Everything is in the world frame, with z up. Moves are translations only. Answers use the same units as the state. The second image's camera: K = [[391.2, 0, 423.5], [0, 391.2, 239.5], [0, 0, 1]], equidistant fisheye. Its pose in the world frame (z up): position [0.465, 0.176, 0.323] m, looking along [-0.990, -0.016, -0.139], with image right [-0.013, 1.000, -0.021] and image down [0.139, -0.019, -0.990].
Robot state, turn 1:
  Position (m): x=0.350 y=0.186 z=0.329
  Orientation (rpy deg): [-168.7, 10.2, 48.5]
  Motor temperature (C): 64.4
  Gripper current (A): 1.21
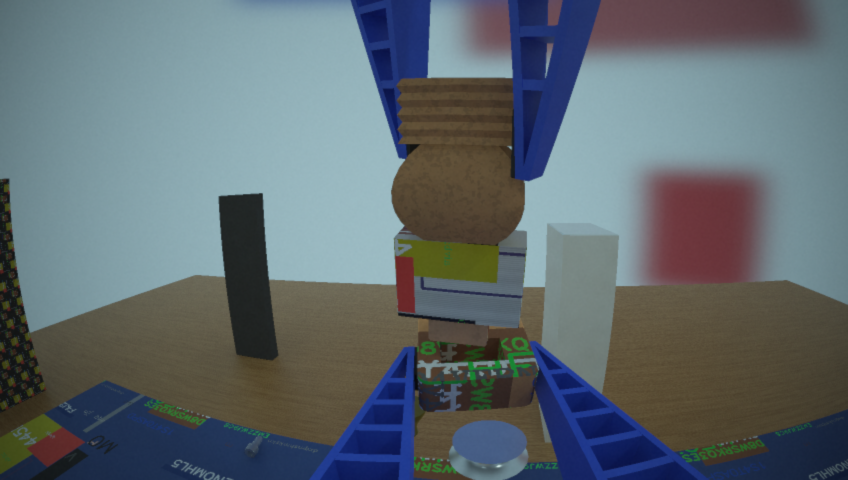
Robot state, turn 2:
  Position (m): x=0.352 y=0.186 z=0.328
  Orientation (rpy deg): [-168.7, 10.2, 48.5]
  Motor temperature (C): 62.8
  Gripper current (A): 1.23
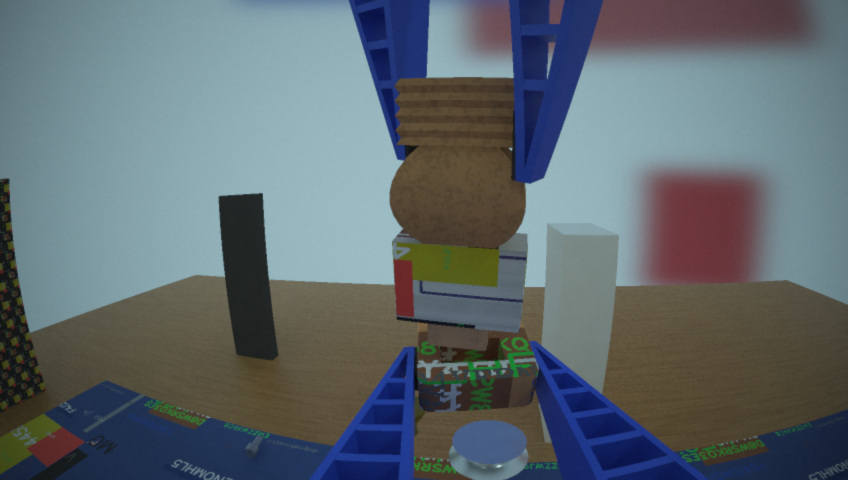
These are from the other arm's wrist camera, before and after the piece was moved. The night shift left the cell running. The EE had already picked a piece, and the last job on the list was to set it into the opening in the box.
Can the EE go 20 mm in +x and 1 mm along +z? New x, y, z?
x=0.372 y=0.186 z=0.329
